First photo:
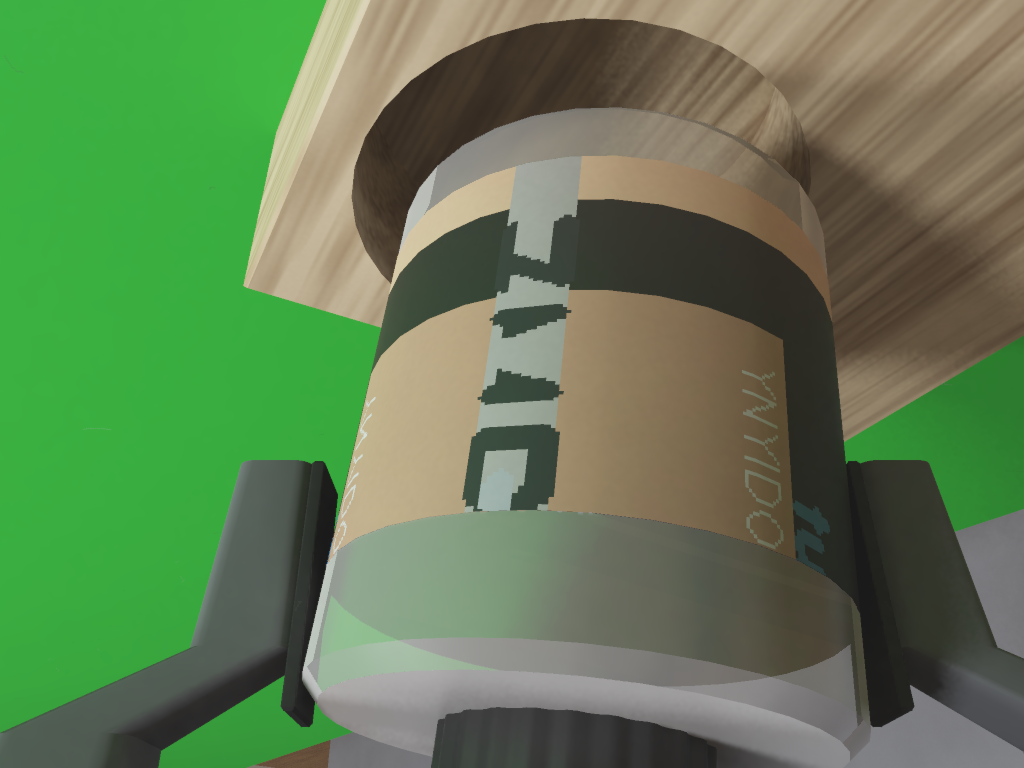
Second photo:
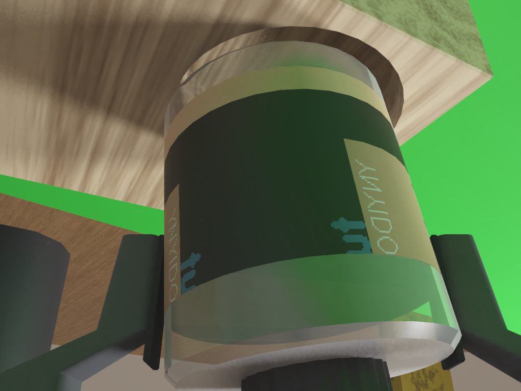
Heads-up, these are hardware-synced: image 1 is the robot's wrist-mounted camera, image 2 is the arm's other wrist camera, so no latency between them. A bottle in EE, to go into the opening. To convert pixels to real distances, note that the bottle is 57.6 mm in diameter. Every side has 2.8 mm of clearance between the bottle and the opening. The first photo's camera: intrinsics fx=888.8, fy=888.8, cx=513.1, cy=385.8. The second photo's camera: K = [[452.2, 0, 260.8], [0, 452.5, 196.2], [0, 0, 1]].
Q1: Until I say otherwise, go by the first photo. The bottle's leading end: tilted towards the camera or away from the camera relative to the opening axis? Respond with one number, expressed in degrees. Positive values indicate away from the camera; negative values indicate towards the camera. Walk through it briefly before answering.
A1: If it were straight, the bottle would be seen about 49° from end-on
It's seen about 50° from end-on
Its rear end leans 50 - 49 = 1° away from the camera, so its leading end points towards the camera
=> -1
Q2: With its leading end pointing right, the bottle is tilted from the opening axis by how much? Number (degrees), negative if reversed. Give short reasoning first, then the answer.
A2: Leading end at [608, 259]
50 mm back along its center line: [584, 603]
If it were straight, that would be at [635, 602]
The difference has a component of 50.4 px left
At about 9.02 px/mm, that's 50.4 / 9.02 = 5.6 mm
Its rear end leans asin(5.6 / 50) = 6° that way, so its leading end points right
=> 6
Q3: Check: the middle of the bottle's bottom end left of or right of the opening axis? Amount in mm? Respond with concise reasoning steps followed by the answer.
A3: Leading end at [608, 259], opening at [578, 218]
Gap along the axis ≈ 4.4 mm
Pushed straight in, it lands at [606, 236]
Its miss has a component of 27.1 px right
Scale that way ≈ 7.06 px/mm
Offset = 27.1 / 7.06 = 3.8 mm
=> right, 3.8 mm
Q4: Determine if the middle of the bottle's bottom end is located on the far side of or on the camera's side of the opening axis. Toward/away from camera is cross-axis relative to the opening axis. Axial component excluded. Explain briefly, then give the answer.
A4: The first photo: leading end at [608, 259], opening at [578, 218]
The second photo: leading end at [273, 122], opening at [287, 117]
Let g be the gap along the axis, d the offset away from the first photo's camera, and s the offset to the right in the first photo
s ≈ 3.8 mm
In the first photo it looks 6.0 mm out along the axis: 0.72 g + 0.69 d - 0.01 s = 6.0
In the second photo it looks 1.0 mm out along the axis: 0.78 g - 0.63 d + 0.03 s = 1.0
Solving: g = 4.5 mm, d = 4.1 mm
=> far side
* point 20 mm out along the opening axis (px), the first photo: [584, 332]
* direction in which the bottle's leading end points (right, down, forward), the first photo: [0.11, -0.85, 0.52]
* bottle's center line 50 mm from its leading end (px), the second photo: [301, 302]
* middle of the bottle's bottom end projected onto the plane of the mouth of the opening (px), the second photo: [272, 109]
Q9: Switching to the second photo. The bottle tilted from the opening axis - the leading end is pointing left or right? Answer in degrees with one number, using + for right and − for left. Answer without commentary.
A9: -6
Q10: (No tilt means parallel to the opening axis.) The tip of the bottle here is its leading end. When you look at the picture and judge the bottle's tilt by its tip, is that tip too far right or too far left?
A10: The tip is too far left.
